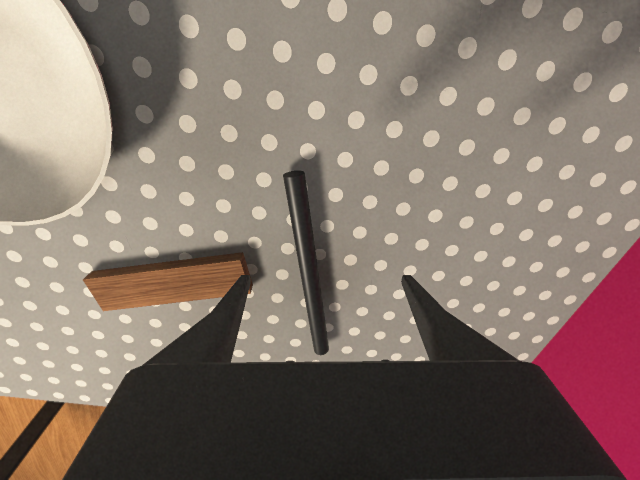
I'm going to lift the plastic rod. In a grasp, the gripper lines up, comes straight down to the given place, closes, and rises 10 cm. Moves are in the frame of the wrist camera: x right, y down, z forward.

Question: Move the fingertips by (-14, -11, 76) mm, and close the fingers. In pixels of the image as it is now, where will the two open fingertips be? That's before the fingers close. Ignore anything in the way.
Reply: (254, 255) and (361, 255)

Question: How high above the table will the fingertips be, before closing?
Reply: 22 mm

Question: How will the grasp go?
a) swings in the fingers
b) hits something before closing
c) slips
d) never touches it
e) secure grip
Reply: d
